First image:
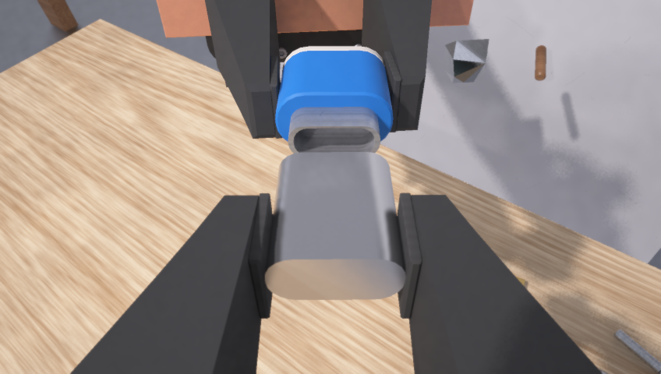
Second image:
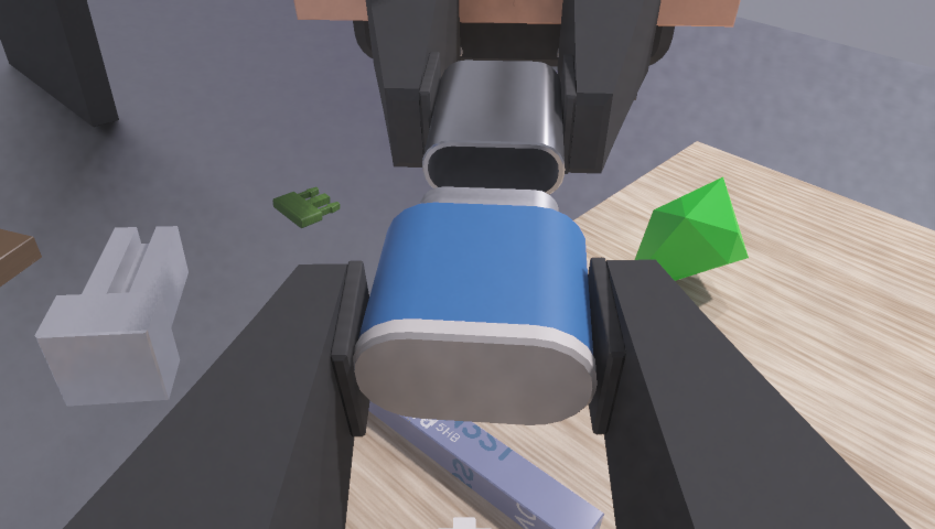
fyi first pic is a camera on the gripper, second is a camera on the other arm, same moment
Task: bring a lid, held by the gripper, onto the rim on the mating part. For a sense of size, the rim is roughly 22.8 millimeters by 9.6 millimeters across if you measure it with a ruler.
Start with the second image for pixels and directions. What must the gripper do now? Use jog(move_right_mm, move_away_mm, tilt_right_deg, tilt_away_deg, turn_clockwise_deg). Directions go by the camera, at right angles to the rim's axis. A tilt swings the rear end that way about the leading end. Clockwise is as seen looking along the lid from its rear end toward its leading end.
jog(0.0, 0.0, 0, 0, 0)
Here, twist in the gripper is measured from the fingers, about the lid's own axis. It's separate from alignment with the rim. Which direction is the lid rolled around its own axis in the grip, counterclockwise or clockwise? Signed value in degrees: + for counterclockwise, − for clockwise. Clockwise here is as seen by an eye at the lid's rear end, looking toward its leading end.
0
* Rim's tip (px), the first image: x=334, y=142
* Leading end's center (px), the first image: x=334, y=172
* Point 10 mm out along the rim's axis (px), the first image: x=334, y=168
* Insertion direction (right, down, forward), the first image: [0.01, -0.67, 0.74]
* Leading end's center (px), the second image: x=492, y=171
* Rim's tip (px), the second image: x=488, y=211
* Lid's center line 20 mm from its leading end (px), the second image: x=497, y=112
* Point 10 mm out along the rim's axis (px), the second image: x=492, y=176
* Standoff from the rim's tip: 11.4 mm
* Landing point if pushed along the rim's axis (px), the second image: x=488, y=211
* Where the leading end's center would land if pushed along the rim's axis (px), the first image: x=334, y=142
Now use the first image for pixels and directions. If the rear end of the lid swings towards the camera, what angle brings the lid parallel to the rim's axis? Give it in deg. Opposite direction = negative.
0
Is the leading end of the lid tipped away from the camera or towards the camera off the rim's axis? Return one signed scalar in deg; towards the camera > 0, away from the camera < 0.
0
